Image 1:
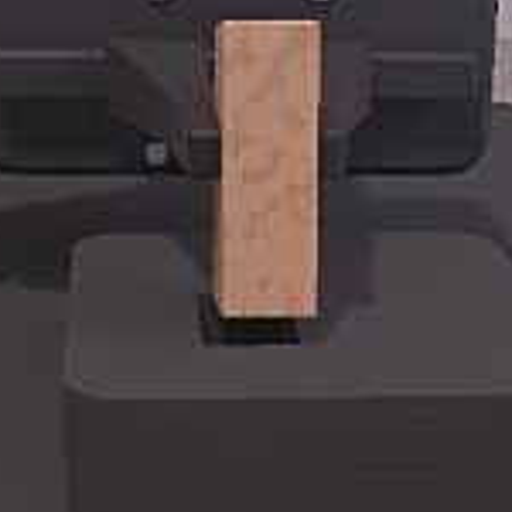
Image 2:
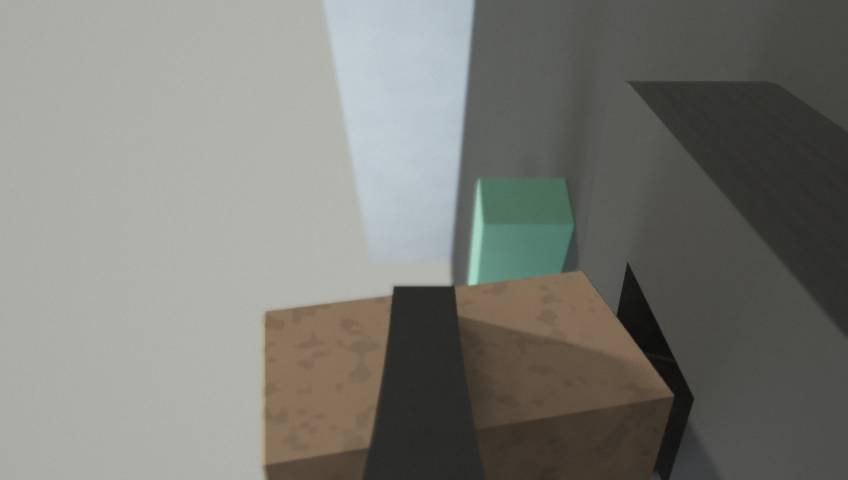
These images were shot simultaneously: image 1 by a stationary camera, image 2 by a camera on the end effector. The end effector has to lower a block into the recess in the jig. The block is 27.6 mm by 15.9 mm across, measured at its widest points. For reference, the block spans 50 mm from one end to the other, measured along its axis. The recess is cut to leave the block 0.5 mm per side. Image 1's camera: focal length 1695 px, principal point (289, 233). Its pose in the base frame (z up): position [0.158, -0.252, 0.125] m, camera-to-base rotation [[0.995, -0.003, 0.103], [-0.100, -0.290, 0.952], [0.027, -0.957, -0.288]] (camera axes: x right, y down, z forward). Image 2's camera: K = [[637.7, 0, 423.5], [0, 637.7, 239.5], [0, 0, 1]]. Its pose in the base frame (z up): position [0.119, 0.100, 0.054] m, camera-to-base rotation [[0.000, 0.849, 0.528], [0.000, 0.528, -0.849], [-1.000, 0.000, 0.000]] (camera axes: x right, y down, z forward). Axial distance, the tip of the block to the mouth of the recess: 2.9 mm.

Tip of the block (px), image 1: (262, 307)
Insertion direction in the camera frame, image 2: [1.00, 0.00, 0.00]
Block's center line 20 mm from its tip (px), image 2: (485, 387)
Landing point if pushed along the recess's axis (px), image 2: (635, 366)
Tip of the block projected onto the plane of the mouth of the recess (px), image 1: (262, 322)
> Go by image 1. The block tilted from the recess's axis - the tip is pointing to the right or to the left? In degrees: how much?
0.9 degrees right
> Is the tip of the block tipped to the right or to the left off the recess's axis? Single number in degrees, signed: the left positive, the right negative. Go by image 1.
-0.9
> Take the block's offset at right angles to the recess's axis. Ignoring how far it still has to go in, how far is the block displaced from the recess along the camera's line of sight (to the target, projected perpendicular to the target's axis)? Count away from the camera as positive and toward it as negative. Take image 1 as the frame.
-3 mm
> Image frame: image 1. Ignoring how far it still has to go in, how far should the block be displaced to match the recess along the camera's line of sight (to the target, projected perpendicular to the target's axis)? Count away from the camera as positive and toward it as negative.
+3 mm
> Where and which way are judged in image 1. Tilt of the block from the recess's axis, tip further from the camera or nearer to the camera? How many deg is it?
11.8 degrees nearer
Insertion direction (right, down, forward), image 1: [-0.03, 0.96, 0.29]
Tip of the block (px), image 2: (616, 366)
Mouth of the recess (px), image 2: (644, 366)
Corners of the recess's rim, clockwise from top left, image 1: (195, 292), (284, 291), (301, 345), (203, 346)
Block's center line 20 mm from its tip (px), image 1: (263, 194)
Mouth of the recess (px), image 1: (246, 317)
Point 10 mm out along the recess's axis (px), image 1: (247, 264)
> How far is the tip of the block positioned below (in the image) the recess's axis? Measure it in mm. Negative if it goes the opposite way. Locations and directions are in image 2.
0
